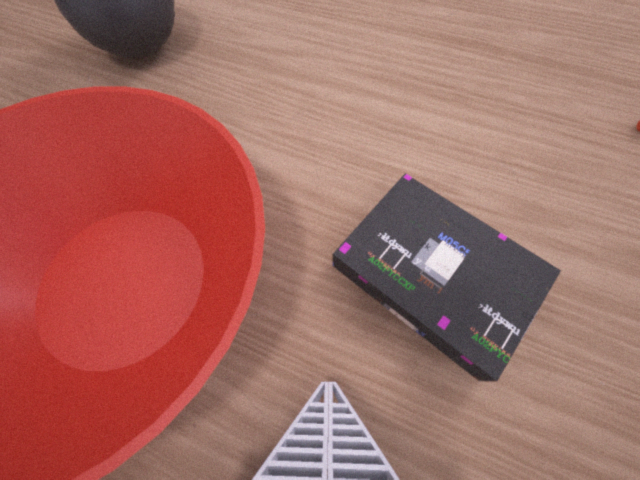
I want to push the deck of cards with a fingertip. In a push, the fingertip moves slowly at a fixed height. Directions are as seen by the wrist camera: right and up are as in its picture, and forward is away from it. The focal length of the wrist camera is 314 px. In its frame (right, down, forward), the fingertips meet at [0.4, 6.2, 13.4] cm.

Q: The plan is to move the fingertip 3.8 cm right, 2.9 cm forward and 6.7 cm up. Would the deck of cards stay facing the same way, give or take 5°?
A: No

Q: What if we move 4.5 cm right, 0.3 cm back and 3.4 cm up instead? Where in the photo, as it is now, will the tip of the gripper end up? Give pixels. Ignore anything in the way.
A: [437, 306]
